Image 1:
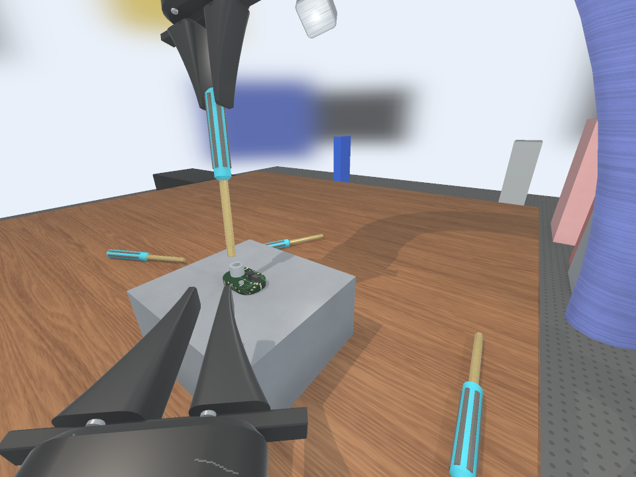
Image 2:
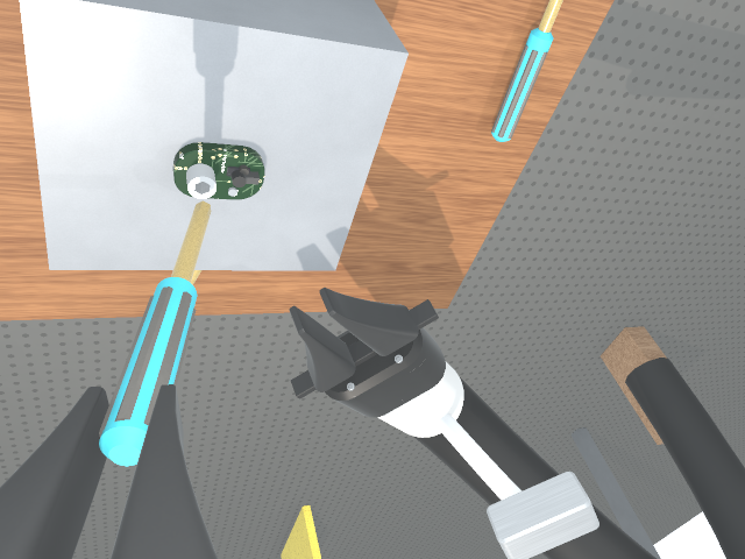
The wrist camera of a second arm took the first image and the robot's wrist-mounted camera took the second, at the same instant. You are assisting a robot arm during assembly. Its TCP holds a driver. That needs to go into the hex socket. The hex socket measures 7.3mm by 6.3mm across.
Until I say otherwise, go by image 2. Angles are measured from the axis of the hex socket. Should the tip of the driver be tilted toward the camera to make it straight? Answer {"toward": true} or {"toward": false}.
{"toward": true}
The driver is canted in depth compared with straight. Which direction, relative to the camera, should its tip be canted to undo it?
Toward the camera
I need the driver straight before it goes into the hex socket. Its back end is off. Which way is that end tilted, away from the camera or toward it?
Toward the camera.
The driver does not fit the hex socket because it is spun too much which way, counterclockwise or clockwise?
counterclockwise
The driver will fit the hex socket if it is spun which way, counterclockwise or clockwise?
clockwise
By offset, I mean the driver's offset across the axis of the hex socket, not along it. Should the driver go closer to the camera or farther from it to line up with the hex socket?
Closer
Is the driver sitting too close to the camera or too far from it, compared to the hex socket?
Too far
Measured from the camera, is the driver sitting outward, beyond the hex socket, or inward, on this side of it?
Outward
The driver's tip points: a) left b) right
b
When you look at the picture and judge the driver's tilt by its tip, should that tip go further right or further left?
The tip should go further left.
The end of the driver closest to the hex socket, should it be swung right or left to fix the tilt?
It should be swung left.
